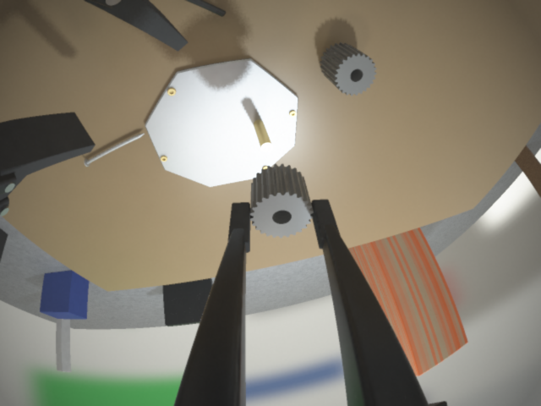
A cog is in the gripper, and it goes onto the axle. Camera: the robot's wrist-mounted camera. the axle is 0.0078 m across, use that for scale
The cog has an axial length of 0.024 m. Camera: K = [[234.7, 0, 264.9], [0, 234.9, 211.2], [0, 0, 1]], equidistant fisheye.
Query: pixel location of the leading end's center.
x=278, y=186

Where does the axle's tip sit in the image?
x=266, y=147

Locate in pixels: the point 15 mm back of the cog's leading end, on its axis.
x=280, y=205

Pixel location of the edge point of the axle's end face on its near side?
x=265, y=143

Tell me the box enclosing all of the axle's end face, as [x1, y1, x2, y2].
[260, 143, 272, 152]

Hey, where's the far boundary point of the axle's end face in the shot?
x=268, y=152

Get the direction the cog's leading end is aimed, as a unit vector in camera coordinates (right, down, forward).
[-0.03, -0.68, 0.73]

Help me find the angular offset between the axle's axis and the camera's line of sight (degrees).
42

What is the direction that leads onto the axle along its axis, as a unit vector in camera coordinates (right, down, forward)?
[-0.21, -0.81, 0.55]

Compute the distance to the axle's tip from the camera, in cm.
15.1 cm

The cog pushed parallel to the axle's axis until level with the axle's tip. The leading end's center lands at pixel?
x=265, y=148

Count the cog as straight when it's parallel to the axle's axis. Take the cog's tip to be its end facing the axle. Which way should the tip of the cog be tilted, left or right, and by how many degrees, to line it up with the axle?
Left, 7 degrees

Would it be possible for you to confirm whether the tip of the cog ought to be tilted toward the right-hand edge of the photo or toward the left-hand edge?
It ought to be tilted toward the left-hand edge.

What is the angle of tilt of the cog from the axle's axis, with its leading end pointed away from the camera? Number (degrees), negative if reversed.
+15

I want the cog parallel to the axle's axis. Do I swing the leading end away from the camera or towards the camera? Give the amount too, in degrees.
15° towards
